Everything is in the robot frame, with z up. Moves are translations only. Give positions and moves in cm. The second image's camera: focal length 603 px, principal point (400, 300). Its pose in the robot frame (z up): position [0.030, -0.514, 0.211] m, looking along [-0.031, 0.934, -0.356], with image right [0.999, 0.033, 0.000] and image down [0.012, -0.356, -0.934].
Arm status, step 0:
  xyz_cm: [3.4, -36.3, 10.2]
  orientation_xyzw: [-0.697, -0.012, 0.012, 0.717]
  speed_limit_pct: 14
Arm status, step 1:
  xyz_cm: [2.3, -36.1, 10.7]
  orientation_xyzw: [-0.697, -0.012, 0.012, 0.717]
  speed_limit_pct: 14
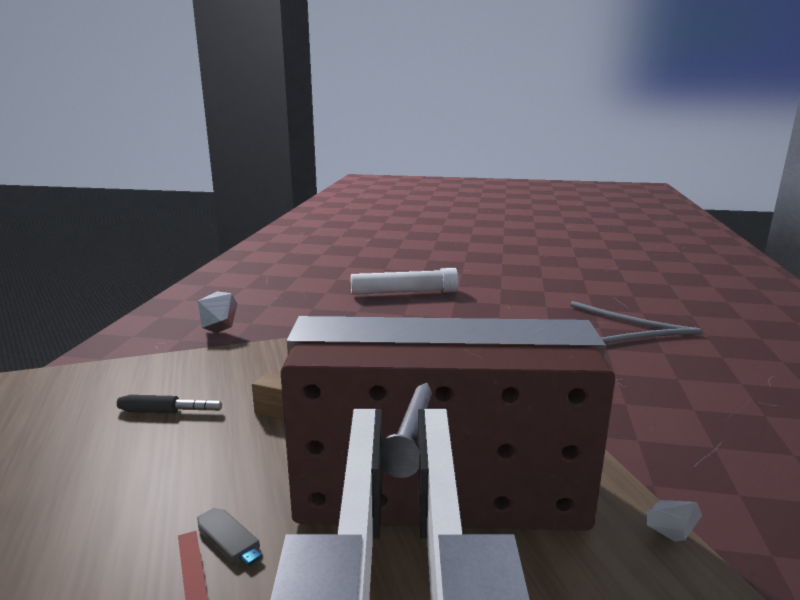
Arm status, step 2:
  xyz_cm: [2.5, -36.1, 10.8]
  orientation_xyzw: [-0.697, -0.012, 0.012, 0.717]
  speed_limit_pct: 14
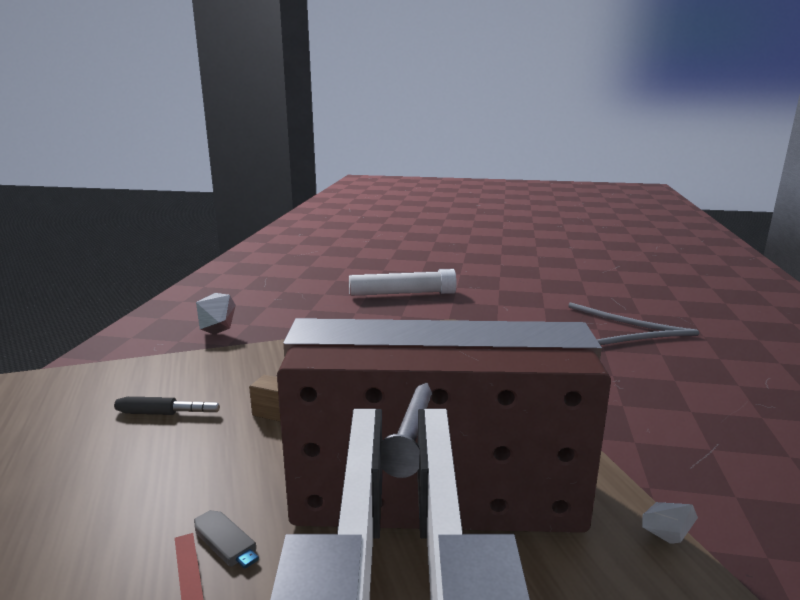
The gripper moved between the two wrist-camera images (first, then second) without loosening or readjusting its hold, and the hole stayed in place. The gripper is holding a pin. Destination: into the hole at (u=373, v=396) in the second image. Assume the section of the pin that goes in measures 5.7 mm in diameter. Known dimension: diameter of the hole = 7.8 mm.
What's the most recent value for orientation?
[-0.697, -0.012, 0.012, 0.717]

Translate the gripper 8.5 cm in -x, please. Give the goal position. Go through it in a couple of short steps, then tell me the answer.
Now at [2.5, -36.1, 10.8]
Move by [-8.5, 0.0, 0.0]
x: 2.5 - 8.5 = -6.0
y: -36.1 + 0.0 = -36.1
z: 10.8 + 0.0 = 10.8
=> [-6.0, -36.1, 10.8]

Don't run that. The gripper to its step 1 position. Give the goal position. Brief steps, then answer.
Now at [2.5, -36.1, 10.8]
Move by [-0.2, 0.0, -0.1]
x: 2.5 - 0.2 = 2.3
y: -36.1 + 0.0 = -36.1
z: 10.8 - 0.1 = 10.7
=> [2.3, -36.1, 10.7]

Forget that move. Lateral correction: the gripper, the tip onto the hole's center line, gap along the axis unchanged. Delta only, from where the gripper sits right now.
[-2.3, 0.0, -2.9]
